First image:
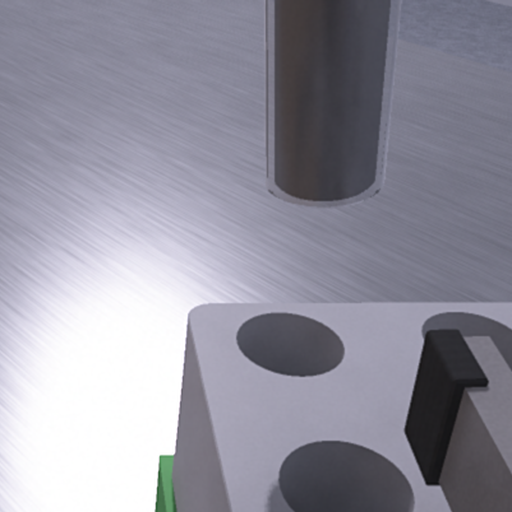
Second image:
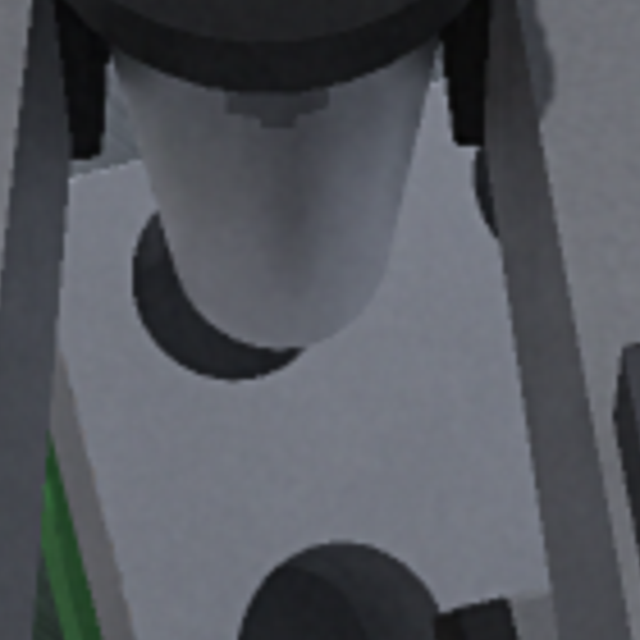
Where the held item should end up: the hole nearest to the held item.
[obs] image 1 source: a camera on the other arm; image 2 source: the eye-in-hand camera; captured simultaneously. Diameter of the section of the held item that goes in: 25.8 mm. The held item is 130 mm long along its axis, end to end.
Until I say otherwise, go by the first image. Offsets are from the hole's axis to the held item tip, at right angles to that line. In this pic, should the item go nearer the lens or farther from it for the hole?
Farther
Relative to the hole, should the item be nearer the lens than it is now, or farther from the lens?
Farther
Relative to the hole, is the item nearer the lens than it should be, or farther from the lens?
Nearer
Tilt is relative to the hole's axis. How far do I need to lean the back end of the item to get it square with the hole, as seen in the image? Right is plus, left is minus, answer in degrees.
9°
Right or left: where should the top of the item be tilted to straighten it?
right
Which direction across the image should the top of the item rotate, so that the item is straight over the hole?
Right
